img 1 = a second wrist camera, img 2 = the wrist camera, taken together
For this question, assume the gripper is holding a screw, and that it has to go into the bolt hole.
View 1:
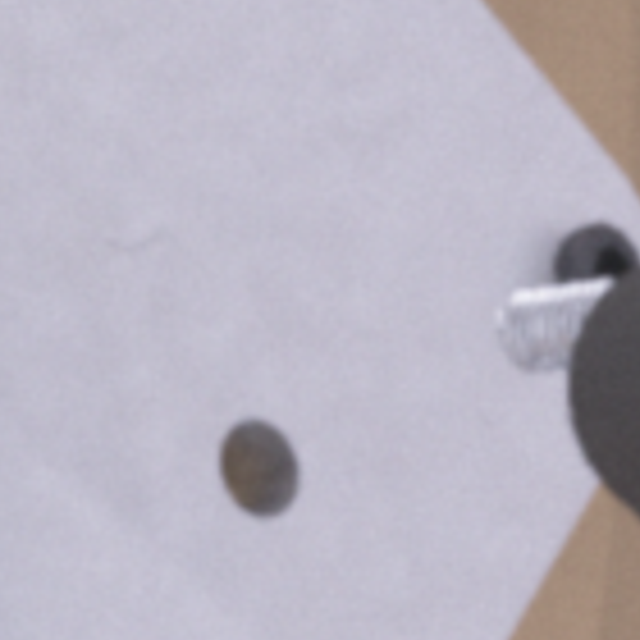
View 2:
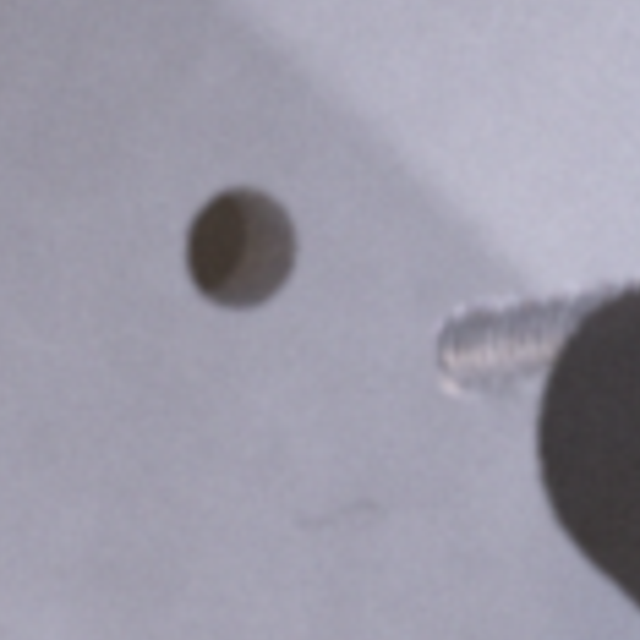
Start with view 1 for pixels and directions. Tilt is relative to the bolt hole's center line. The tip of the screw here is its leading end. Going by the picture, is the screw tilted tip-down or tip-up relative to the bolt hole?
tip-up
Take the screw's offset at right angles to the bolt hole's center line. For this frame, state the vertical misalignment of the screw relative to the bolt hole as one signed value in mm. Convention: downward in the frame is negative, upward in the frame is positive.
+1 mm
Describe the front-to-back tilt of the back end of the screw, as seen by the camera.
Leaning toward the camera
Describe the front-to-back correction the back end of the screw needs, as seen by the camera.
Leaning away from the camera
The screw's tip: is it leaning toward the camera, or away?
away
